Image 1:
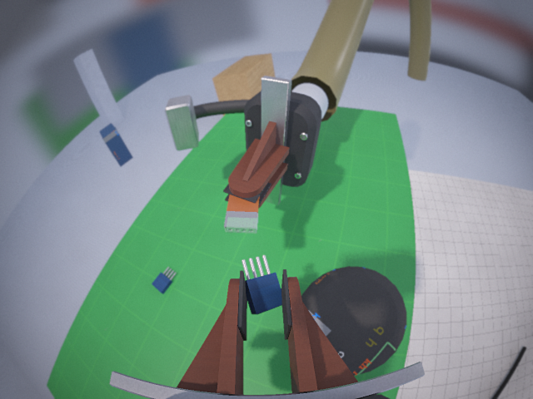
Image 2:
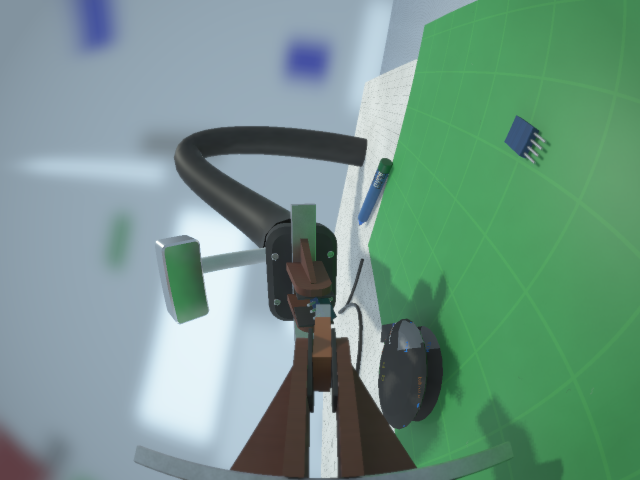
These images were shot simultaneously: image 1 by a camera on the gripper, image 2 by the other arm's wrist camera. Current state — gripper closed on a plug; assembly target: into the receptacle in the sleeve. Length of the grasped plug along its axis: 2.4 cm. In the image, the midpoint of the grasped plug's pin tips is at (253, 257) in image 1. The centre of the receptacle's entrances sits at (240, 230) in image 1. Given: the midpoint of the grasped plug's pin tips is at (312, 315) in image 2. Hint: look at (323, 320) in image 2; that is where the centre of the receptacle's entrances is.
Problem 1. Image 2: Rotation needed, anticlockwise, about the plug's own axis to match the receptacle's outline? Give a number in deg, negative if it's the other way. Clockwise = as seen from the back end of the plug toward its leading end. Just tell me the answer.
29
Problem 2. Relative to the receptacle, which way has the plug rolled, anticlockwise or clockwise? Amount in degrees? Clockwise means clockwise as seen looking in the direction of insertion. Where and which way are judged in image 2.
29 degrees clockwise
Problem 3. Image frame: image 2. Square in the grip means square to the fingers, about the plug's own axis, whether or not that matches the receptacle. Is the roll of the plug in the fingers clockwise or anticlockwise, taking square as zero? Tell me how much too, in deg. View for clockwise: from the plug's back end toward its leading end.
32 degrees clockwise
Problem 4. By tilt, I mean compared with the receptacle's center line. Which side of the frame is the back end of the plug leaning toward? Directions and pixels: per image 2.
Right
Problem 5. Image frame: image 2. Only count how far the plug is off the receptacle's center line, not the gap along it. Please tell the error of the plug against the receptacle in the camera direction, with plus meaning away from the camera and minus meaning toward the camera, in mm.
+8.2 mm
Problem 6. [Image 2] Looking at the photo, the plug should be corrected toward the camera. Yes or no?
Yes
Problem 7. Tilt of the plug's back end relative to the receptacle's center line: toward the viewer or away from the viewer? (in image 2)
away
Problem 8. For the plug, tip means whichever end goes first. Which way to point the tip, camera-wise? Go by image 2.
Away from the camera.
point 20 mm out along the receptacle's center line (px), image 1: (236, 267)
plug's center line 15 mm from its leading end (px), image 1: (263, 290)
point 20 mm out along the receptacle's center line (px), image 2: (323, 297)
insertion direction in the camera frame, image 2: [-0.02, 0.26, -0.97]
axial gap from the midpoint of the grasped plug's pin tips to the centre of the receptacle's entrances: 17.1 mm
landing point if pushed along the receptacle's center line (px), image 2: (310, 335)
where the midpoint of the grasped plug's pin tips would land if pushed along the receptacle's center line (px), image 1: (256, 225)
